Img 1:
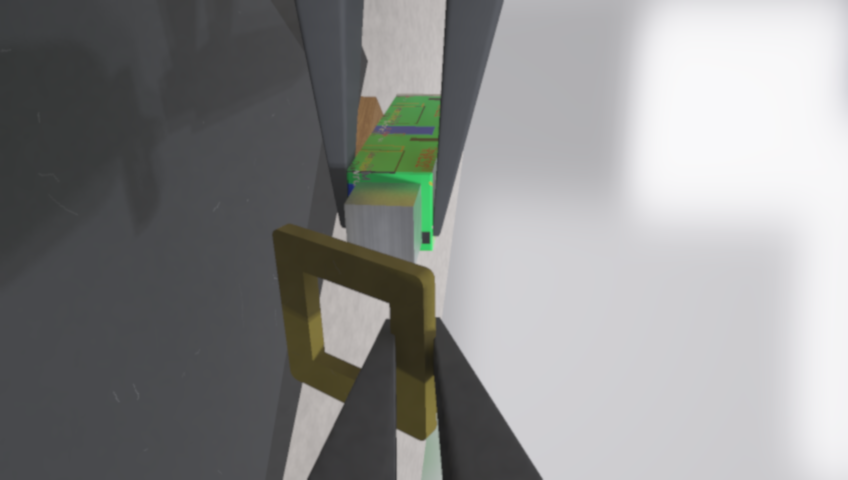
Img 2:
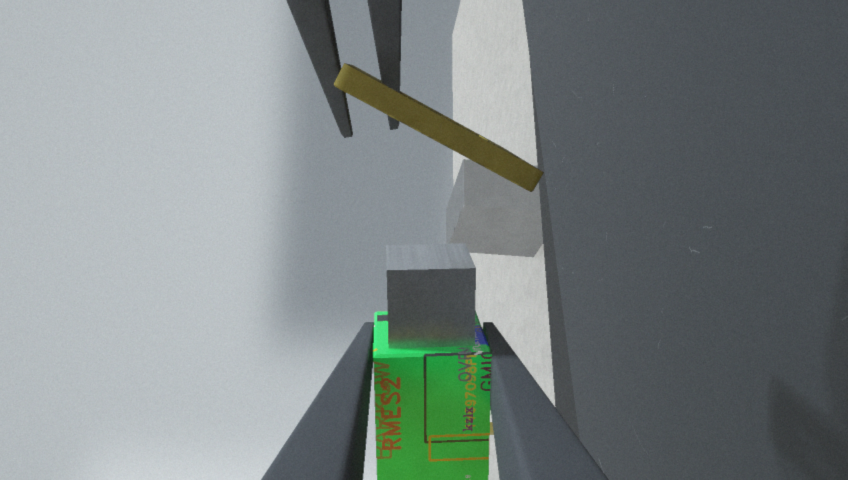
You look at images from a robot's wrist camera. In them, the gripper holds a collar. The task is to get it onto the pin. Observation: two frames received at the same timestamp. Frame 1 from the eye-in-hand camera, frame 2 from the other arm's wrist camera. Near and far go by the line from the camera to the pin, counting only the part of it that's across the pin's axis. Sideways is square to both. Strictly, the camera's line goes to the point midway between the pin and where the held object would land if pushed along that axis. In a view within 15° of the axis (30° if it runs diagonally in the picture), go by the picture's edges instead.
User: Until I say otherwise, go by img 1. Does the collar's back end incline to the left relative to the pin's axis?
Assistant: yes
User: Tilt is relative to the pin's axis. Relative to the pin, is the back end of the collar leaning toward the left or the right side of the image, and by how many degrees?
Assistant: Toward the left side, 26 degrees
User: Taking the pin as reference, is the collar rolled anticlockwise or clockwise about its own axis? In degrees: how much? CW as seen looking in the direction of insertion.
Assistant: 0°
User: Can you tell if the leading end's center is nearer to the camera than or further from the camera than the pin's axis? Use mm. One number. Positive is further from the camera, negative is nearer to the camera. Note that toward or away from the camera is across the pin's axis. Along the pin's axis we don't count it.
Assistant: 11.6
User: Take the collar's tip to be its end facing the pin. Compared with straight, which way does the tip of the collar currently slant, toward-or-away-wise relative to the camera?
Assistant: Toward the camera
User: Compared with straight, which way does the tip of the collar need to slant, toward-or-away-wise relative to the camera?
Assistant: Away from the camera
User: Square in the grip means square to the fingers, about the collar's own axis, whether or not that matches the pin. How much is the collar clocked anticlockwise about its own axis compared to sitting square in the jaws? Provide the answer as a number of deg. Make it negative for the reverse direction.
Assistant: 1
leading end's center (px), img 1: (360, 325)
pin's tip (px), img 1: (380, 237)
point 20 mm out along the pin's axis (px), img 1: (366, 270)
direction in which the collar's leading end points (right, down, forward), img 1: [0.58, -0.37, 0.72]
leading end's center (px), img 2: (428, 131)
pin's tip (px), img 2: (428, 255)
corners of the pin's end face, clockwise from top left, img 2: (386, 245), (465, 243), (476, 268), (386, 270)
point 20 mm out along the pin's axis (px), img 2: (428, 168)
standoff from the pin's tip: 26.7 mm
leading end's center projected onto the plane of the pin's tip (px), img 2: (428, 241)
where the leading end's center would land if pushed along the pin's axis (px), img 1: (378, 275)
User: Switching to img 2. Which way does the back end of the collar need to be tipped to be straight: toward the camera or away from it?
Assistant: The back end needs to be tipped toward the camera.
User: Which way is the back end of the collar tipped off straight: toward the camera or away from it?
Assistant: The back end is tipped away from the camera.
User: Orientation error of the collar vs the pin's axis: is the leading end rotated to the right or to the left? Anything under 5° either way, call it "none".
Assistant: left
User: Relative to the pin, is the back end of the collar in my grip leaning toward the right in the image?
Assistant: Yes
